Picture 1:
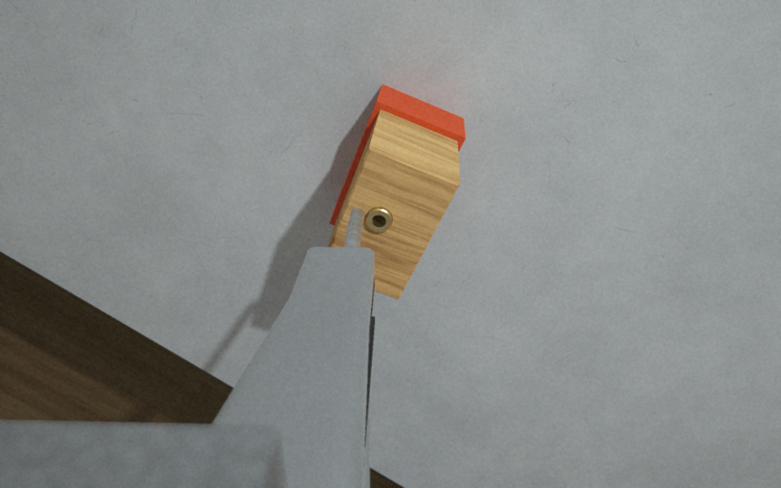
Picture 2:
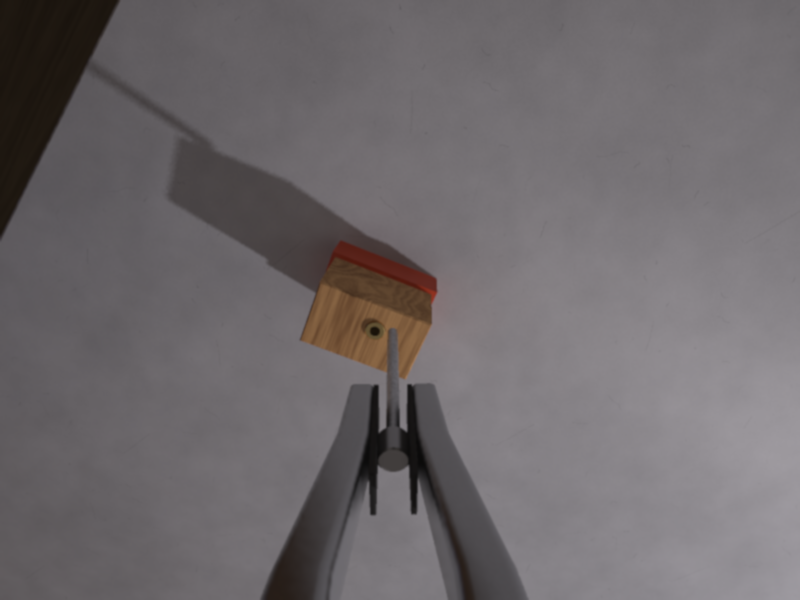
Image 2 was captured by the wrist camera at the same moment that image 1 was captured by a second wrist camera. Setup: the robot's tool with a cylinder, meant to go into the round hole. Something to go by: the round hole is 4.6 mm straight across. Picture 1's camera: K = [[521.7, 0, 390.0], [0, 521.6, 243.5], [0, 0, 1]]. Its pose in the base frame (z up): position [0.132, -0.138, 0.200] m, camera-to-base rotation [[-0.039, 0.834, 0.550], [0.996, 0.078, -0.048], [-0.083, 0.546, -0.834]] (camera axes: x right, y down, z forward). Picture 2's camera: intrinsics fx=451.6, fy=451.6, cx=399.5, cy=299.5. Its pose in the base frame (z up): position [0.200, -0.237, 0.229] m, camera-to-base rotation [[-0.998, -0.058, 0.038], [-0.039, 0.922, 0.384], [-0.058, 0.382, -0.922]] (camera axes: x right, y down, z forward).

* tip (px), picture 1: (357, 214)
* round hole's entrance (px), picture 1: (378, 221)
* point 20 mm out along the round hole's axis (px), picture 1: (371, 256)
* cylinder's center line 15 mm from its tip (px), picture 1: (353, 238)
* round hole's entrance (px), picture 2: (374, 331)
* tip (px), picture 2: (392, 332)
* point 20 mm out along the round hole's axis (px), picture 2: (369, 354)
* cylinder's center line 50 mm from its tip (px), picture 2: (393, 416)
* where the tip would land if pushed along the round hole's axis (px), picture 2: (394, 320)
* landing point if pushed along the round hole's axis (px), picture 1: (362, 197)
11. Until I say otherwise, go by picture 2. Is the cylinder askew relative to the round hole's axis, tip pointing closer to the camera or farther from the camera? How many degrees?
closer, 3°
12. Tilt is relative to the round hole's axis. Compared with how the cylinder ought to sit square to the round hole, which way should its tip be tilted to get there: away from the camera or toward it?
Away from the camera
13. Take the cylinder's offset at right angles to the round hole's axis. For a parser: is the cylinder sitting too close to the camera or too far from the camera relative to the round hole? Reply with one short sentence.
It is too close to the camera.
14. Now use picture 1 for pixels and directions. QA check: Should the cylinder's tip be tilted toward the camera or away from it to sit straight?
The tip should be tilted 5° toward the camera.
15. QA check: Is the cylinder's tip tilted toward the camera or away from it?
The tip is tilted 5° away from the camera.
